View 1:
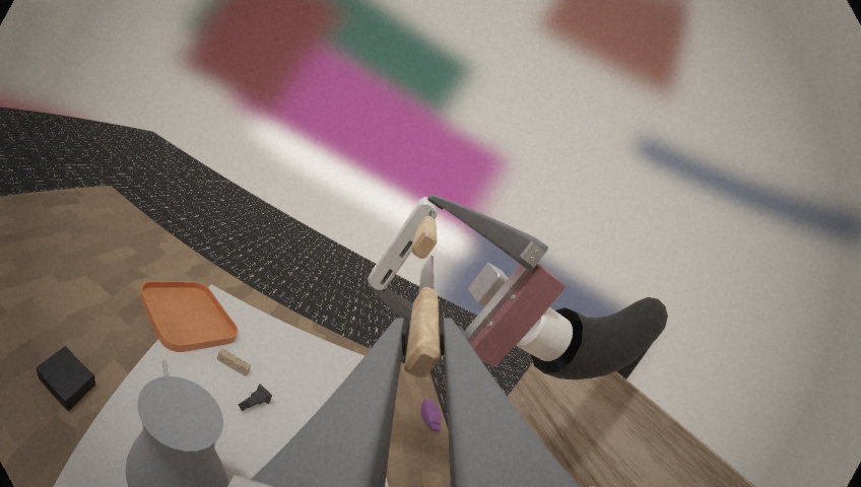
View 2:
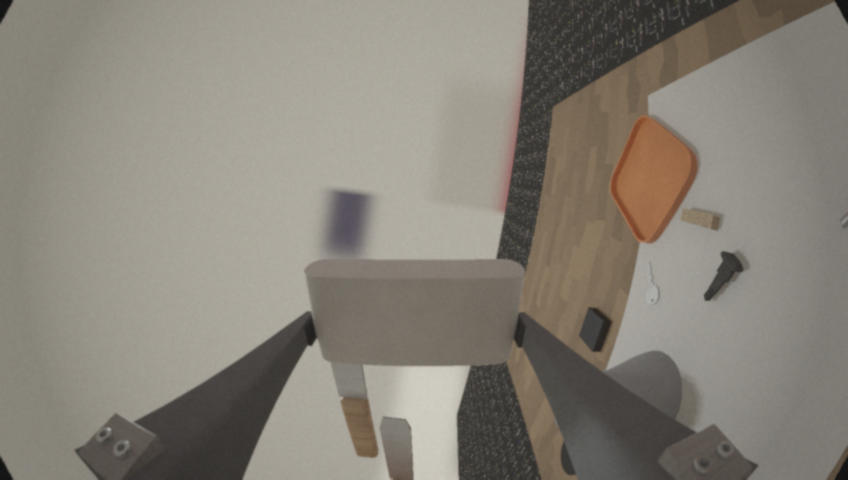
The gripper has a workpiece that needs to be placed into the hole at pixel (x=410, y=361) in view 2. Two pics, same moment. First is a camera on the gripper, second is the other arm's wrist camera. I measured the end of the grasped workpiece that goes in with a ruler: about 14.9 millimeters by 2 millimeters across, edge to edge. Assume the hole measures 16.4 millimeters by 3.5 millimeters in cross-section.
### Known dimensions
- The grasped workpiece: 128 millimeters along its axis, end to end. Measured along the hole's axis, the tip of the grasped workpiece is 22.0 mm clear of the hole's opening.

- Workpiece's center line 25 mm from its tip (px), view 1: x=426, y=272
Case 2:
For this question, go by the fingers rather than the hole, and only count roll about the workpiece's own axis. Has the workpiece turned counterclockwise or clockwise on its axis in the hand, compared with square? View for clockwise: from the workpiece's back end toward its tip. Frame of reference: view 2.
Clockwise
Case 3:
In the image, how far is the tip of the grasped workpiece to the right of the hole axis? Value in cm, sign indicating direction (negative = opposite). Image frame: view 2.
-0.9
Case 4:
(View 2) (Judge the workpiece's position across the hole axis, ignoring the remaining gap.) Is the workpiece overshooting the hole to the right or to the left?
left
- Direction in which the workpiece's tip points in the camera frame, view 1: [0.01, -0.24, 0.97]
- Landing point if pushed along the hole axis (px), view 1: x=427, y=253
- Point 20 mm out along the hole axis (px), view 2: x=411, y=390
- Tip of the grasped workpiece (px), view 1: x=427, y=261
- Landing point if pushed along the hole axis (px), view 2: x=390, y=387
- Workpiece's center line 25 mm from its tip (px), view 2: x=397, y=445
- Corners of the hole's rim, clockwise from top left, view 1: x=409, y=240, x=413, y=242, x=402, y=258, x=398, y=255
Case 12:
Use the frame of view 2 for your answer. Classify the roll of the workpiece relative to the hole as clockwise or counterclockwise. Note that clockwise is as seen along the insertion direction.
Counterclockwise
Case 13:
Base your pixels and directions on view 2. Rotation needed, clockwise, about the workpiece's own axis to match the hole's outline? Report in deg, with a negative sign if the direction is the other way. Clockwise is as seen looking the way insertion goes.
5
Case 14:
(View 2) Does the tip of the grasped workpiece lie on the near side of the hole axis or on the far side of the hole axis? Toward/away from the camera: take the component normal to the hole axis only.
Near side
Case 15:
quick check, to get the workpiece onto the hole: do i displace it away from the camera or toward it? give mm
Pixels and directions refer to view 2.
away from the camera, 16 mm
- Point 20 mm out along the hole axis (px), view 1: x=403, y=255
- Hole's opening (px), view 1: x=406, y=249
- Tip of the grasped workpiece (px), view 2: x=394, y=418
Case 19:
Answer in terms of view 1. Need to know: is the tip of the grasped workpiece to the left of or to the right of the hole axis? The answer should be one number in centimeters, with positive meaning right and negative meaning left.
1.8
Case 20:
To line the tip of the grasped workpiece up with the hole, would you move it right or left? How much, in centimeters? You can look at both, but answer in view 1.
Left, 1.8 cm
